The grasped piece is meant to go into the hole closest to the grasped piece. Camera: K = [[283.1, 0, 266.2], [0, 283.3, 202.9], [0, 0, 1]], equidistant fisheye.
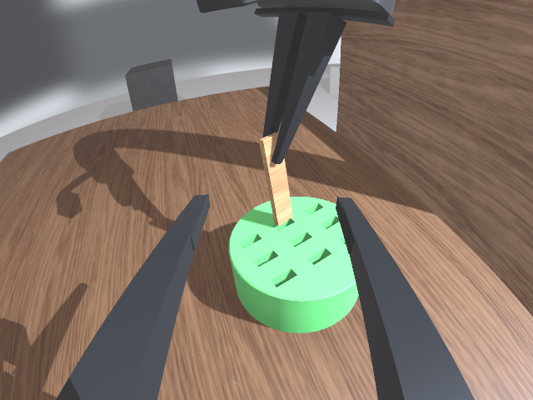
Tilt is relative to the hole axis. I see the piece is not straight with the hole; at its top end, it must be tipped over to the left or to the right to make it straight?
It must be tipped to the right.

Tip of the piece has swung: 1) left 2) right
2

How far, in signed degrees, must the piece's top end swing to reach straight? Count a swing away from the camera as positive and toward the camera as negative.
-2°
